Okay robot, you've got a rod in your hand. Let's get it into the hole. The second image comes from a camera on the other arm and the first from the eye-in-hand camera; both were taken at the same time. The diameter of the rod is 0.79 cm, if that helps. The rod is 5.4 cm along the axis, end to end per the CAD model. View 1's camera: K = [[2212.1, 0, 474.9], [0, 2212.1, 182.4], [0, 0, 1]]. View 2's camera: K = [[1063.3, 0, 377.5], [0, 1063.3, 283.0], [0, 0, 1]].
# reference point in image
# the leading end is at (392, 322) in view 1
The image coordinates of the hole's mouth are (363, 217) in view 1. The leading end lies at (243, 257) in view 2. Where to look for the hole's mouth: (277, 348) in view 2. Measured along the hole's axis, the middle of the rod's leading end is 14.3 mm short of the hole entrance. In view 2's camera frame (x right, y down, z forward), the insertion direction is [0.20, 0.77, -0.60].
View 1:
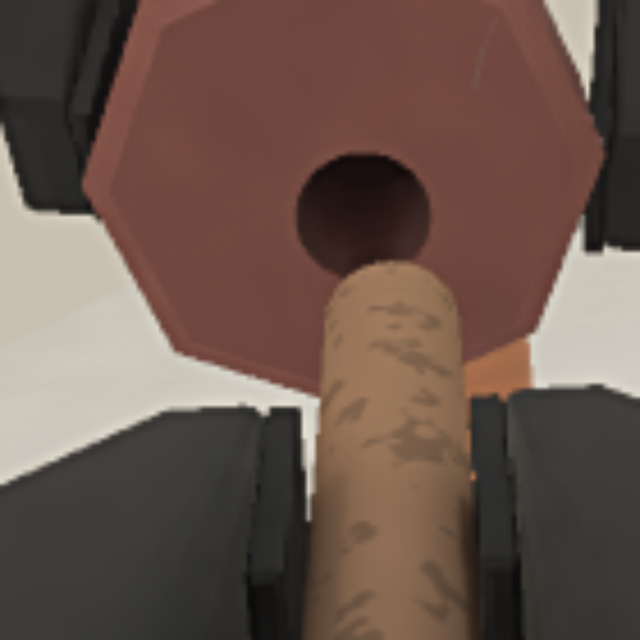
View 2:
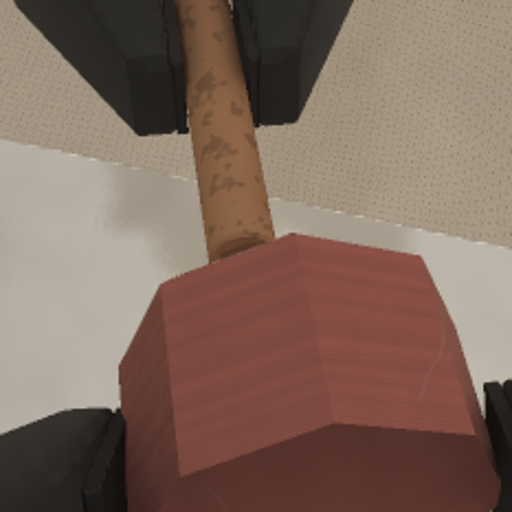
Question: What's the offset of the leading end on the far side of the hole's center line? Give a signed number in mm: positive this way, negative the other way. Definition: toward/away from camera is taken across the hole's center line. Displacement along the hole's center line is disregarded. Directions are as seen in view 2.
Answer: 1.7
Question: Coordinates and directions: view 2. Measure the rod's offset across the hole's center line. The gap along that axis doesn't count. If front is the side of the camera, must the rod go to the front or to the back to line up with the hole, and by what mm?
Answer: To the front, 1.7 mm.
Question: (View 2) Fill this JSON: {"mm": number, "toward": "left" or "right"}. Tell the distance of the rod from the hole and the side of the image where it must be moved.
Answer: {"mm": 2.0, "toward": "right"}
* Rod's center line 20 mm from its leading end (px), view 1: (392, 465)
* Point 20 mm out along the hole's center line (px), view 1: (359, 329)
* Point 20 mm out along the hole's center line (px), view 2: (252, 208)
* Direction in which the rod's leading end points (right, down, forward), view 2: [0.20, 0.77, -0.60]
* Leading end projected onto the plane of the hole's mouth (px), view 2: (260, 360)
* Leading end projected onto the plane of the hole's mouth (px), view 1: (392, 242)
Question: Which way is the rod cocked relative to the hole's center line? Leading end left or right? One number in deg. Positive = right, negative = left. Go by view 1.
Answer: 0
